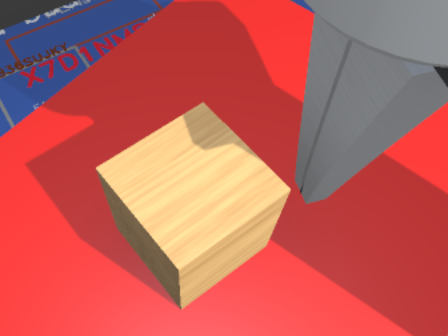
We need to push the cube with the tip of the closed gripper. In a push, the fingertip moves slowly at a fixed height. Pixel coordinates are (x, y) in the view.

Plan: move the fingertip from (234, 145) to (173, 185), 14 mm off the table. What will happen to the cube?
It slides, and turns counterclockwise by about 35° (seen from above).
